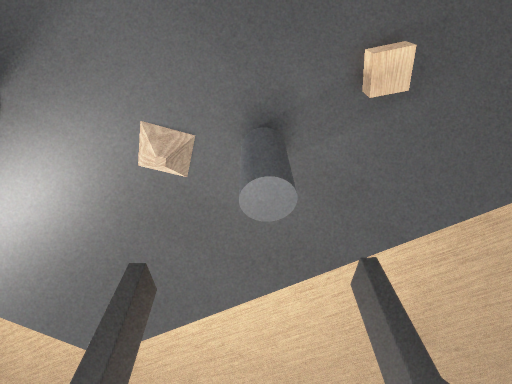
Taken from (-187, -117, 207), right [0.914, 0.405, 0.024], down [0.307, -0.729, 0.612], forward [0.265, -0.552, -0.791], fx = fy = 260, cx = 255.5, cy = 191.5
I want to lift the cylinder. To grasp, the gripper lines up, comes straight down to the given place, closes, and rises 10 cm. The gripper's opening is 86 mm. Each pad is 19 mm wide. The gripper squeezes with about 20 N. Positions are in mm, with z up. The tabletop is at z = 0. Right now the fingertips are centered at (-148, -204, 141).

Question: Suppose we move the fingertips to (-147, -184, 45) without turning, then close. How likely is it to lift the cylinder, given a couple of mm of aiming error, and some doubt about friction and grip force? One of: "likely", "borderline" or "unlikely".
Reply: unlikely

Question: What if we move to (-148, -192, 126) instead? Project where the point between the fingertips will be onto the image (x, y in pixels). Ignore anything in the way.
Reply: (264, 230)

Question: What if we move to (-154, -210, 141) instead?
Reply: (237, 279)

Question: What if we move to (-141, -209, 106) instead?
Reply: (260, 227)

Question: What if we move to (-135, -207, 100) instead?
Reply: (272, 220)
